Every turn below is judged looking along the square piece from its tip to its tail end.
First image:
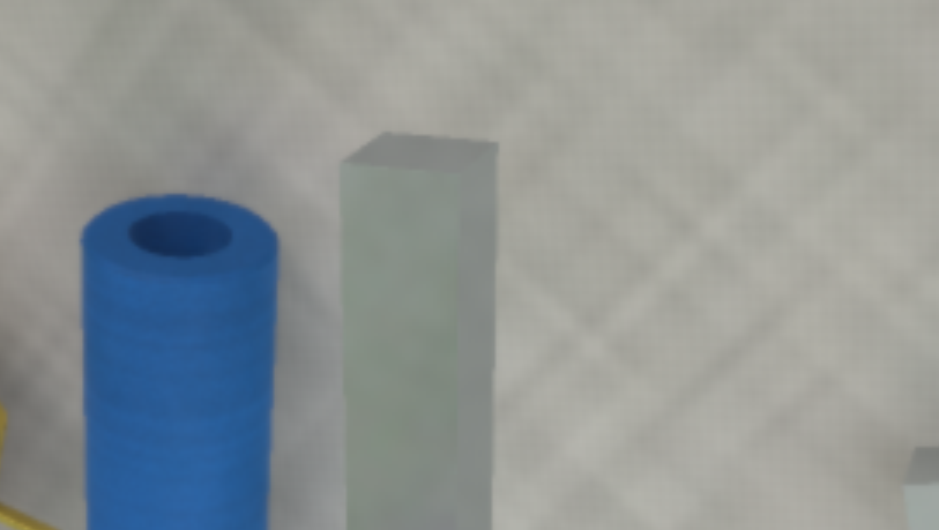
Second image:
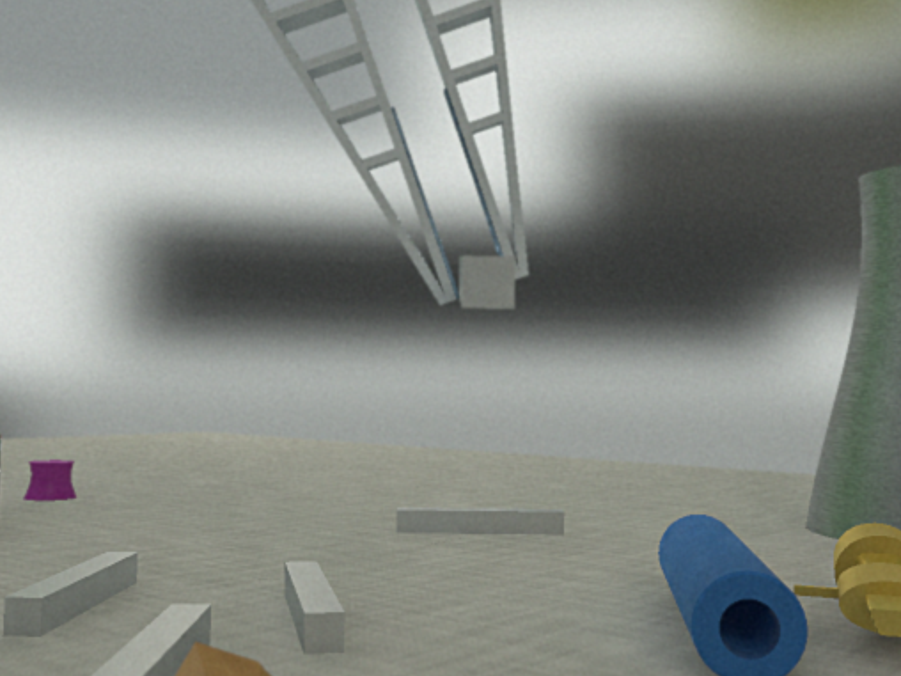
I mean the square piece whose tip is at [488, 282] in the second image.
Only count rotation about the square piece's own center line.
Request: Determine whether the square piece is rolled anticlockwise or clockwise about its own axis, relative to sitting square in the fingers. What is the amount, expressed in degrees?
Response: Clockwise, 20°
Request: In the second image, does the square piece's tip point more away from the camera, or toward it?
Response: Toward
